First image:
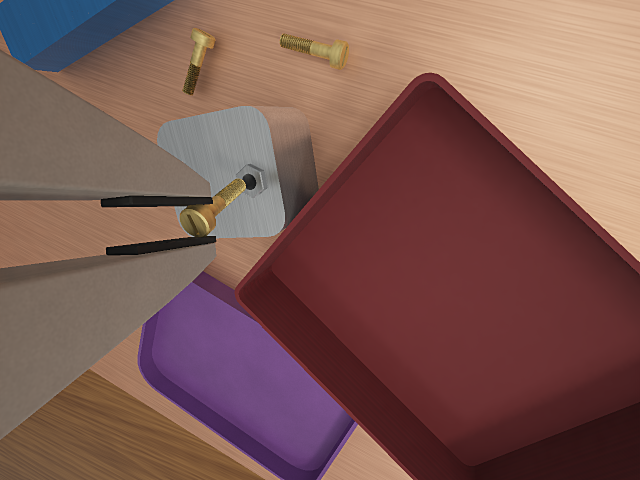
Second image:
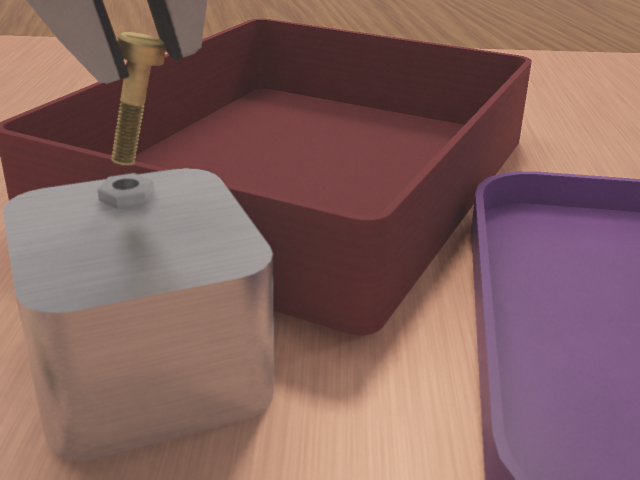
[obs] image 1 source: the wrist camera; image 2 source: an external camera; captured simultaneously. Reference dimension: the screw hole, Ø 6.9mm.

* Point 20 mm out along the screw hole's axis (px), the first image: (219, 191)
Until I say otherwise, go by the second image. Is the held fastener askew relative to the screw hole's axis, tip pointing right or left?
Left
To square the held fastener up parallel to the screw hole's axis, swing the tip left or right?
Right
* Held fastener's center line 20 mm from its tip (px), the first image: (212, 208)
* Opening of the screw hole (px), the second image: (125, 184)
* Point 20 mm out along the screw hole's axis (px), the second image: (117, 109)
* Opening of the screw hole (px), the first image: (249, 181)
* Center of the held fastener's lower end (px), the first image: (239, 184)
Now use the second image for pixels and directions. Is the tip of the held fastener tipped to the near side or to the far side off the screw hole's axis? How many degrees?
2 deg to the near side
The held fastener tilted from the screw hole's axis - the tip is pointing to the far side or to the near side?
Near side
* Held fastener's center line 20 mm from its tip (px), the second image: (135, 84)
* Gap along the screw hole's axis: 6.5 mm
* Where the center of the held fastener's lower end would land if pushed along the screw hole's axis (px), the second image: (125, 184)
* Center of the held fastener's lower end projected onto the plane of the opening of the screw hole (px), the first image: (248, 181)
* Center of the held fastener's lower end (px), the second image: (123, 161)
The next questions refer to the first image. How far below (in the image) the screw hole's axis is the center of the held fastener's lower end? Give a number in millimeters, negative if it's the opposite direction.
-0.1
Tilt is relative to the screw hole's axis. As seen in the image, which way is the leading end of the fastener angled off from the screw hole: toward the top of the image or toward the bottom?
top
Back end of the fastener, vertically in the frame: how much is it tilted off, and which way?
14°, down
